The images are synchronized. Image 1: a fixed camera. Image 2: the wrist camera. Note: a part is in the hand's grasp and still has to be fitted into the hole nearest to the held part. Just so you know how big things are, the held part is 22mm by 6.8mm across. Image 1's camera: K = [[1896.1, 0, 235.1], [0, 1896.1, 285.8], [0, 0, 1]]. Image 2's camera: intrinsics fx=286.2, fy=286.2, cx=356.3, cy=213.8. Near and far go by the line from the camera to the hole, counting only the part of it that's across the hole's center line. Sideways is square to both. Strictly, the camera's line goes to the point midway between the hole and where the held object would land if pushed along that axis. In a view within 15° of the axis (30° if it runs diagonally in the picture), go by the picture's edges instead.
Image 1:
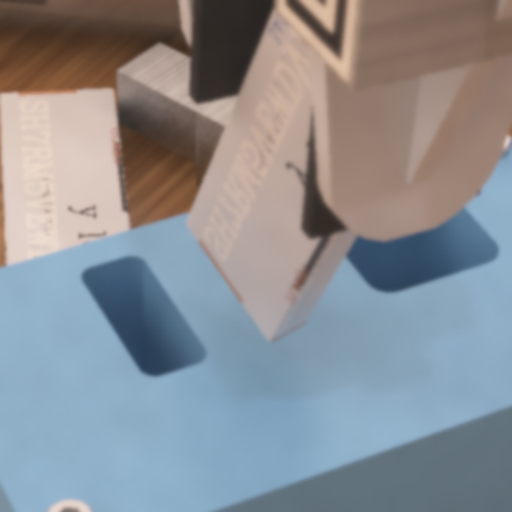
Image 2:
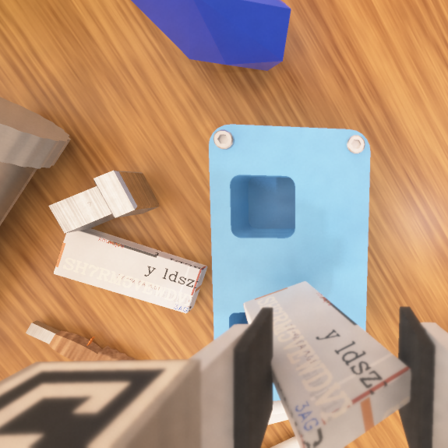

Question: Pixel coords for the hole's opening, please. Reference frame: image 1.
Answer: (142, 314)

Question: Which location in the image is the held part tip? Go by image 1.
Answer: (245, 273)

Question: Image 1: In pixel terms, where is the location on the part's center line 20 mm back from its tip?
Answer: (277, 208)

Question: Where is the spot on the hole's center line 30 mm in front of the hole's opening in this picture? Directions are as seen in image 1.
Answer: (141, 152)

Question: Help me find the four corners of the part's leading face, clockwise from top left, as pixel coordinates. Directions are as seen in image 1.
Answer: (183, 223), (221, 203), (307, 323), (269, 344)

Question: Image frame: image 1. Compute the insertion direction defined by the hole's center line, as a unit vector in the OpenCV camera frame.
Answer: [-0.03, 0.74, 0.67]

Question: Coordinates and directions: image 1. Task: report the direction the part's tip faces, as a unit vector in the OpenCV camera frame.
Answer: [-0.21, 0.43, 0.88]

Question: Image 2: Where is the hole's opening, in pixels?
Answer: (264, 325)

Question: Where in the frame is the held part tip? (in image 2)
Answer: (278, 299)

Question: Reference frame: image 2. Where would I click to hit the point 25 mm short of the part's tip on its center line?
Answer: (302, 332)

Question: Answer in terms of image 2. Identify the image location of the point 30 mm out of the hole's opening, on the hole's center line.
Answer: (240, 378)

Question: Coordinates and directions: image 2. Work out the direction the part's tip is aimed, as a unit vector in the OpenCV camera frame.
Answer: [-0.50, -0.09, 0.86]

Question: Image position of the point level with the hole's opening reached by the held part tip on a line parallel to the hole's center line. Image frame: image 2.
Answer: (281, 291)

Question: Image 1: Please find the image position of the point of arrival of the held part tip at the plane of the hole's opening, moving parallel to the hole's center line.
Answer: (243, 316)

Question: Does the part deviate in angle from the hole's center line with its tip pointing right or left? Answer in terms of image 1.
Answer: left

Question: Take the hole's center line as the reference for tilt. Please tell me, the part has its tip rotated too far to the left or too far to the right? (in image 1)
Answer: Too far to the left.

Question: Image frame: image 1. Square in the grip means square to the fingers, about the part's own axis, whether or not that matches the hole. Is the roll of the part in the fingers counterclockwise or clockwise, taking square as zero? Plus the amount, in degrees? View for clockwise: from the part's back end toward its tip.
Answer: 11.2° counterclockwise

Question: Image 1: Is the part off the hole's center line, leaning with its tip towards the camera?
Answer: no

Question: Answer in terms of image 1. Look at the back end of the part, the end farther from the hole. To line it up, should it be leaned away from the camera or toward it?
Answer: Away

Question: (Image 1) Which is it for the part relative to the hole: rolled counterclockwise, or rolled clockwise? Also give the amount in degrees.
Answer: 11.2° counterclockwise

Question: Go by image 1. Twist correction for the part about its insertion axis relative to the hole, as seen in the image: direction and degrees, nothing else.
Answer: clockwise 11.2°

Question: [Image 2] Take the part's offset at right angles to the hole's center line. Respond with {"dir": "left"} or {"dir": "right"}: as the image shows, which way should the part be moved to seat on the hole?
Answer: {"dir": "left"}

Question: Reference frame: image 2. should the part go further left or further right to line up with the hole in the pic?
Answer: further left

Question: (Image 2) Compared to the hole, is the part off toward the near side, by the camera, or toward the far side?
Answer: Toward the near side, 14.8 mm.

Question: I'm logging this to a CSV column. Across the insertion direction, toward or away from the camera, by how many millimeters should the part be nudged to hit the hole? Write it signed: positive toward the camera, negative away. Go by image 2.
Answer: -14.8
